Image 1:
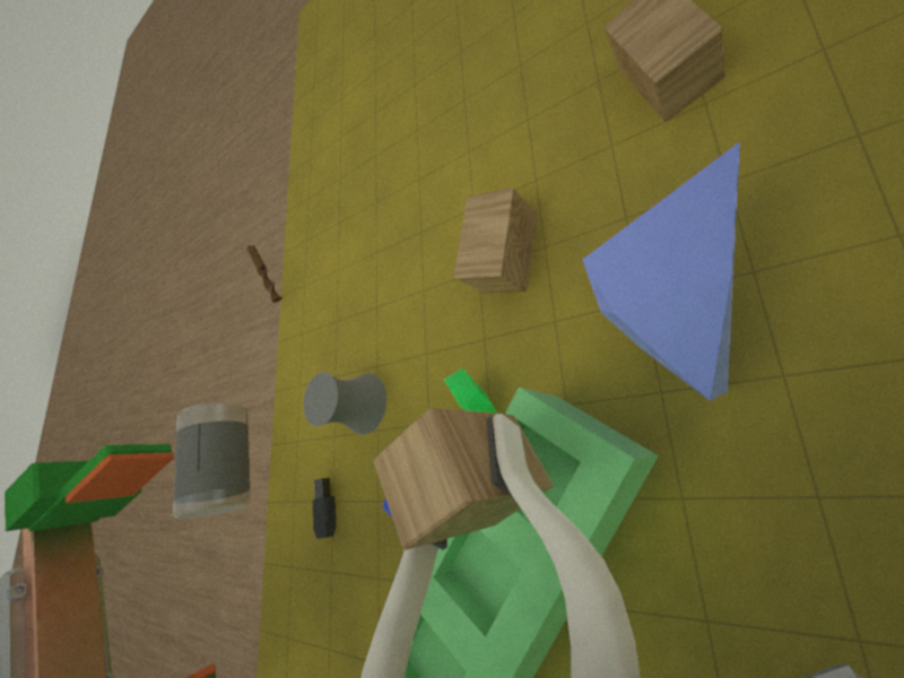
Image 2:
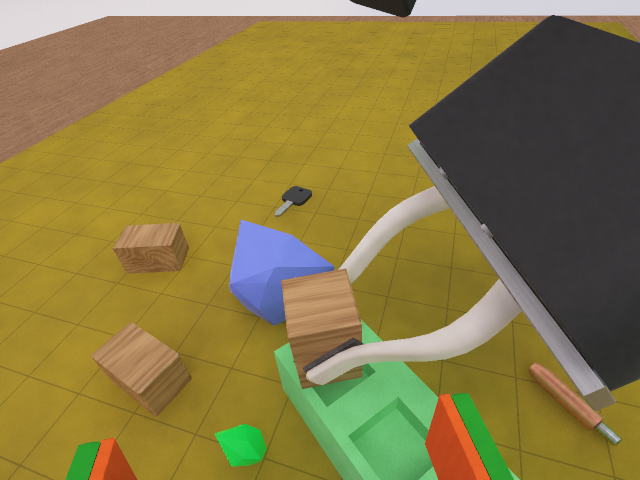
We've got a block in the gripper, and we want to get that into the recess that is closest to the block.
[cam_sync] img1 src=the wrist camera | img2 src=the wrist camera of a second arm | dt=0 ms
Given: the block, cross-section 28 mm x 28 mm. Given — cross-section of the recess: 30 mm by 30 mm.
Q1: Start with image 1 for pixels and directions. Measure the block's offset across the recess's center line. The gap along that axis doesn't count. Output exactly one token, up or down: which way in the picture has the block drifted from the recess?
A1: up

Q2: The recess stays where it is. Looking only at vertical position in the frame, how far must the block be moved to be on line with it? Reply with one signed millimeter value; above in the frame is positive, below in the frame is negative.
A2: -2.1 mm

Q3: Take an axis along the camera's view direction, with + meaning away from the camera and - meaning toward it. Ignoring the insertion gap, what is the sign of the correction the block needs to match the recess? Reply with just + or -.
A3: -

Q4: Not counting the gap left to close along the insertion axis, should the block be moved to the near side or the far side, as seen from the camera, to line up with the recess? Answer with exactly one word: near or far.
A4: near

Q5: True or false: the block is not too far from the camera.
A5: False

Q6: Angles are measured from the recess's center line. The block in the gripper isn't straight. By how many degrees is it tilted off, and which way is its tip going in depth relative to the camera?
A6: 4°, tip toward the camera

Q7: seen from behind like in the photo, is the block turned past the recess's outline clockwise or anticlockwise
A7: clockwise

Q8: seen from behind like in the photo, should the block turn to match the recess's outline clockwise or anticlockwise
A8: anticlockwise

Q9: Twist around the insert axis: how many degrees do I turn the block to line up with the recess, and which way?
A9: 26°, counterclockwise
